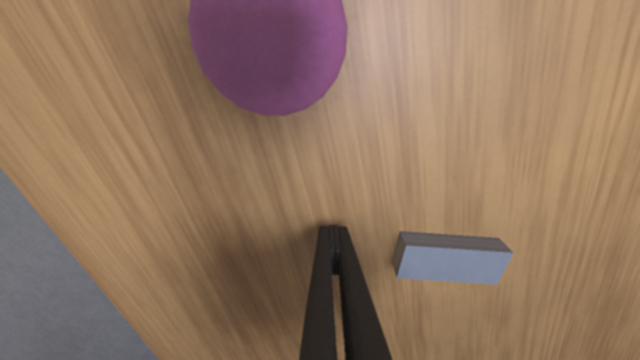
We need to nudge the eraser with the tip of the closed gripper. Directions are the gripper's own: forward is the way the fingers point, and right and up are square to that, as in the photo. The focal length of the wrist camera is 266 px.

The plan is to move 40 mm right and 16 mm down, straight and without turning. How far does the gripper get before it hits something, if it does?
About 30 mm

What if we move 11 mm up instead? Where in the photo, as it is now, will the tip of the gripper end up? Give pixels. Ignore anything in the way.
[333, 219]
